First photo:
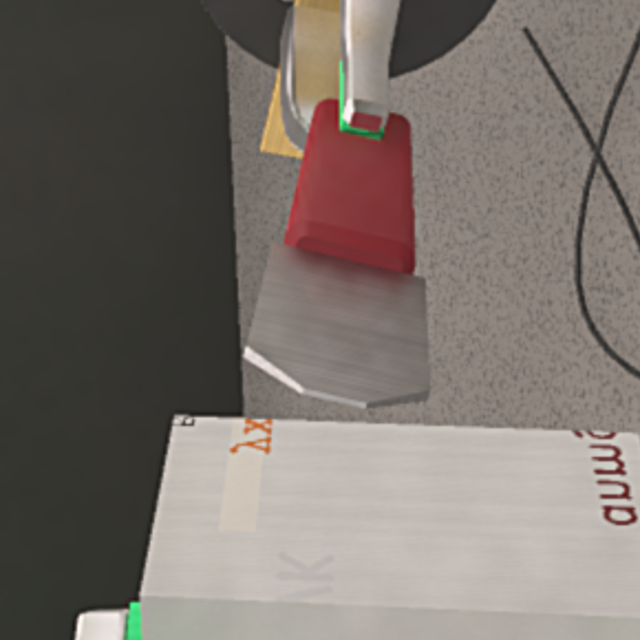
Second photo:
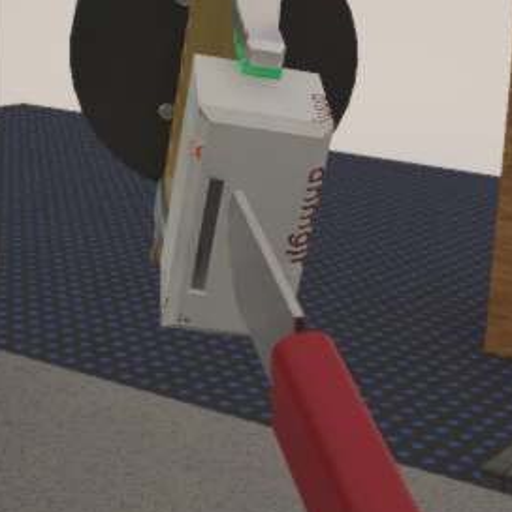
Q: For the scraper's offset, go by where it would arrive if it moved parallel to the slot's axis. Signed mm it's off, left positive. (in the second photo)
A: -4.7 mm

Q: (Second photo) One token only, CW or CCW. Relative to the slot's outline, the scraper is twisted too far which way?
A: CCW

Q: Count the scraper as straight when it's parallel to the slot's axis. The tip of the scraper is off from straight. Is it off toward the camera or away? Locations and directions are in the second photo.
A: toward

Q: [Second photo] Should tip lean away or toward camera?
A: away

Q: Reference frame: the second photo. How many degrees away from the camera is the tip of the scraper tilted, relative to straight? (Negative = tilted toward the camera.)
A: -4°

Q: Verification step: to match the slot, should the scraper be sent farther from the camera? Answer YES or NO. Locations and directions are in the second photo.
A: YES

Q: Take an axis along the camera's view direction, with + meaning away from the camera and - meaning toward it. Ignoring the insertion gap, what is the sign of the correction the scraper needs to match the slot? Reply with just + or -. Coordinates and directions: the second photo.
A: +

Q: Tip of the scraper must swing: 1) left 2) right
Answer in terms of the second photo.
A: 2

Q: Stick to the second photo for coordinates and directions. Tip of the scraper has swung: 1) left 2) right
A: 1
